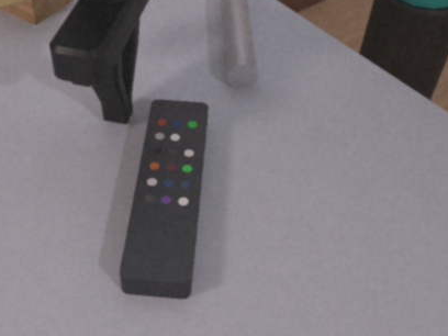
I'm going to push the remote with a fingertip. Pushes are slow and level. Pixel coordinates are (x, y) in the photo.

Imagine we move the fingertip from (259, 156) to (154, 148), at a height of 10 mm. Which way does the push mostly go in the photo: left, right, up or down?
left

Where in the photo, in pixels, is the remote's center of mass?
(169, 188)

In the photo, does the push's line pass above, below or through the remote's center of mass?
Above it

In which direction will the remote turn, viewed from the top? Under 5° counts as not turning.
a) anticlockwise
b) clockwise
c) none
a
